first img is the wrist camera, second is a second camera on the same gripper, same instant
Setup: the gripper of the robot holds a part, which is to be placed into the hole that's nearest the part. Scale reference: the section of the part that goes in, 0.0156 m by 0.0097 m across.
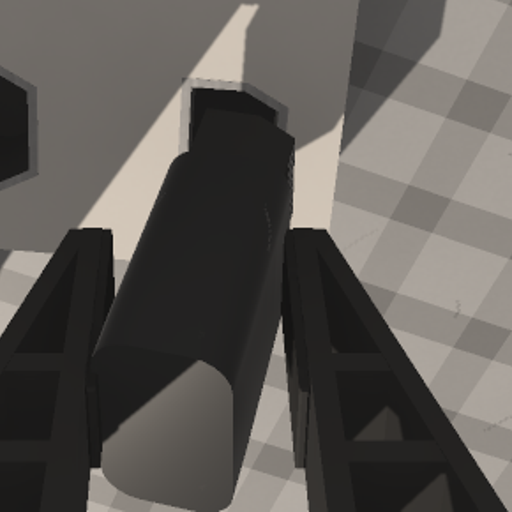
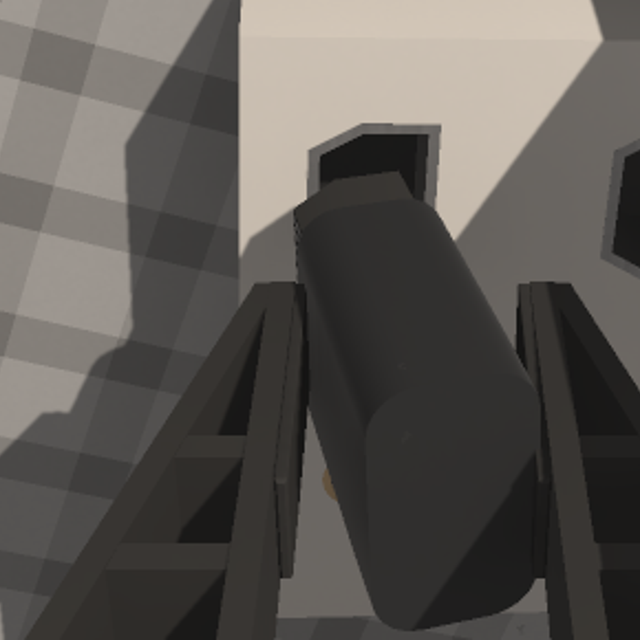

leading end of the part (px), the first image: (251, 168)
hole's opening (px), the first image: (231, 148)
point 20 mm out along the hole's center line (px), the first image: (222, 262)
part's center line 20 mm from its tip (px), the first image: (206, 301)
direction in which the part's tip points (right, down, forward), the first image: [0.25, -0.54, 0.81]
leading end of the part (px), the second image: (348, 252)
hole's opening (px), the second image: (371, 205)
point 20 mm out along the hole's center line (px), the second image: (382, 343)
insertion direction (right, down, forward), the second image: [-0.07, -0.45, 0.89]
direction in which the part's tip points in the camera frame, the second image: [-0.25, -0.35, 0.90]
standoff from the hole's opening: 6 mm
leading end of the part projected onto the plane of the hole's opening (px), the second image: (346, 217)
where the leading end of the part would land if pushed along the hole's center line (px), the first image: (252, 139)

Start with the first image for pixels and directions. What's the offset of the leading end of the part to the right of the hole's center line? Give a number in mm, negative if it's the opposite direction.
2

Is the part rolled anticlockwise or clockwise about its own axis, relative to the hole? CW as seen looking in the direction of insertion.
anticlockwise

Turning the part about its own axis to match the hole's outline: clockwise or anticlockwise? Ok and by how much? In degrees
3° clockwise

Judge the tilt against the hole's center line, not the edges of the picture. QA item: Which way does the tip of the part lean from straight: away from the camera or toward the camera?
The tip leans 6° toward the camera.

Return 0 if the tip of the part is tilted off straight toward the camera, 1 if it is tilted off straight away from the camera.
0

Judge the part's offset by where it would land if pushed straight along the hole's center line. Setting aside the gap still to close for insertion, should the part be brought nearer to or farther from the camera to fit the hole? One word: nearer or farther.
farther

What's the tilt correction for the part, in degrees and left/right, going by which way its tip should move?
10° left

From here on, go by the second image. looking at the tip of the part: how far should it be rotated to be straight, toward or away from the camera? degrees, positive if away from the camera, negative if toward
-5°

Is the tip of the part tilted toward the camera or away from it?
away
